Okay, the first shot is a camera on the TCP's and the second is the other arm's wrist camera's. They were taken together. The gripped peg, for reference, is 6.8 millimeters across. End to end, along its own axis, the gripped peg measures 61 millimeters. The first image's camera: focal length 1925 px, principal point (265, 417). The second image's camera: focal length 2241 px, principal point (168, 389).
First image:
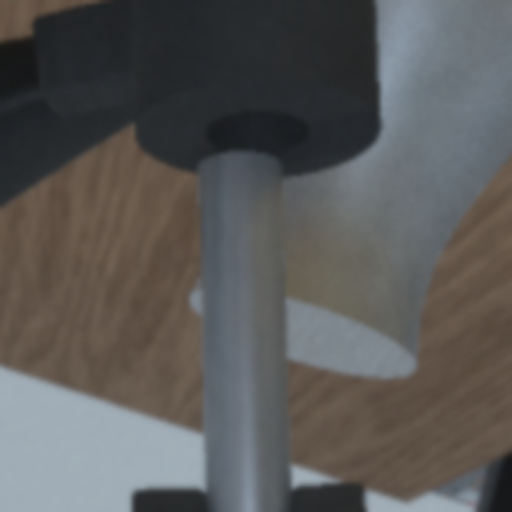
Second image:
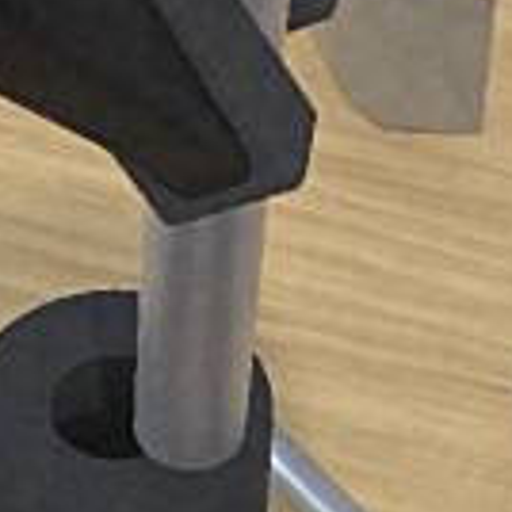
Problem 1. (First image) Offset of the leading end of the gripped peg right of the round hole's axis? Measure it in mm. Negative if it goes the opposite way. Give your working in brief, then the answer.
Tip at (240, 166), round hole at (257, 132)
Gap along the axis ≈ 0.8 mm
Pushed straight in, it lands at (240, 156)
Its miss has a component of 18.3 px left
Scale that way ≈ 12.48 px/mm
Offset = 18.3 / 12.48 = 1.5 mm
Answer: -1.5
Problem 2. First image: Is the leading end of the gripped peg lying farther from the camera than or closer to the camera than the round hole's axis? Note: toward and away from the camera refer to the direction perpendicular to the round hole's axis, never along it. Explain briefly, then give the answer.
The first image: tip at (240, 166), round hole at (257, 132)
The second image: tip at (189, 426), round hole at (116, 406)
Let g be the gap along the axis, d the offset away from the first image's camera, and s the offset to the right in the first image
s ≈ -1.5 mm
In the first image it looks 2.7 mm out along the axis: 0.92 g + 0.4 d = 2.7
In the second image it looks 4.4 mm across the axis (right is positive): 0.98 d + 0.2 s = 4.4
Solving: g = 0.8 mm, d = 4.8 mm
Answer: farther
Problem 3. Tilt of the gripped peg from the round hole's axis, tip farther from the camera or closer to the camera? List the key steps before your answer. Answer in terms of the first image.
If it were straight, the gripped peg would be seen about 67° from end-on
It's seen about 69° from end-on
Its tail end leans 69 - 67 = 2° farther from the camera, so its tip points closer to the camera
Answer: closer
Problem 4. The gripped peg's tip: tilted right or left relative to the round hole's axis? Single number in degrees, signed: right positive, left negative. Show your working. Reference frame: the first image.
Tip at (240, 166)
20 mm back along its center line: (246, 404)
If it were straight, that would be at (245, 402)
The difference has a component of 0.6 px right
At about 12.7 px/mm, that's 0.6 / 12.7 = 0.0 mm
Its tail end leans asin(0.0 / 20) = 0° that way
Answer: 0
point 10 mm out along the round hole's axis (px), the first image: (260, 251)
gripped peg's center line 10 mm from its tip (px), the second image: (197, 319)
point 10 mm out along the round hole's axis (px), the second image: (113, 299)
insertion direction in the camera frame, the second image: [0.00, 0.63, 0.77]
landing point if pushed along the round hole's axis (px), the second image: (189, 434)
